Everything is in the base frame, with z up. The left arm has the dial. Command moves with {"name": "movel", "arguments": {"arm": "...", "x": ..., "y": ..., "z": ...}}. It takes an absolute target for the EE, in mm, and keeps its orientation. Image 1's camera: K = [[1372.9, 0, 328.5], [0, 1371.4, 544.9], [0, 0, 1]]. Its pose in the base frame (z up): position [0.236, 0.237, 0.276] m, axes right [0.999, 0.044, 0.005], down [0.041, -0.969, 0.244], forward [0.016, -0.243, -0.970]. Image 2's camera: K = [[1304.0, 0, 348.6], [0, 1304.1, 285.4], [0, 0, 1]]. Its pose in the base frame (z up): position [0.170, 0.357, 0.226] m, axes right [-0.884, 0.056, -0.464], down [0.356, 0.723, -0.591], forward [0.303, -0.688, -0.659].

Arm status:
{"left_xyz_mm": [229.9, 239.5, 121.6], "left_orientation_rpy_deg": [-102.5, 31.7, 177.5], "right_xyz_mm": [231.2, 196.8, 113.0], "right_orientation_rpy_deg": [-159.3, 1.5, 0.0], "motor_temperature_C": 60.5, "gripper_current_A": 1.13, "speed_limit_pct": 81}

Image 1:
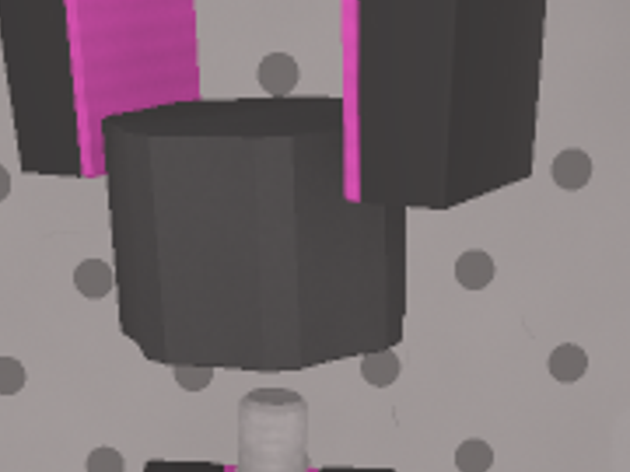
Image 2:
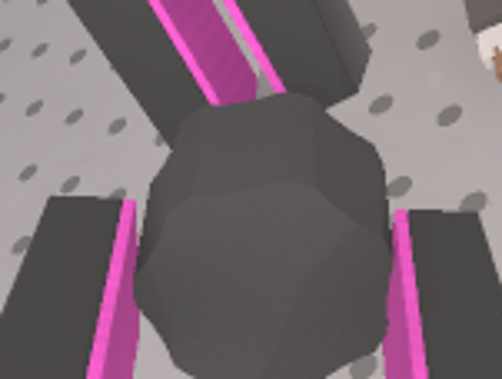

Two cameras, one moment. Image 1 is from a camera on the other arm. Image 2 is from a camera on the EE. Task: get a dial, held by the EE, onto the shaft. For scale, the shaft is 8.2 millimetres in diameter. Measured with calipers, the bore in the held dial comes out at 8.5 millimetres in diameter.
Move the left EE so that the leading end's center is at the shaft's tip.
{"name": "movel", "arguments": {"arm": "left", "x": 230.9, "y": 231.5, "z": 119.1}}
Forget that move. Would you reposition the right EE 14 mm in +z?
{"name": "movel", "arguments": {"arm": "right", "x": 231.2, "y": 196.8, "z": 127.0}}
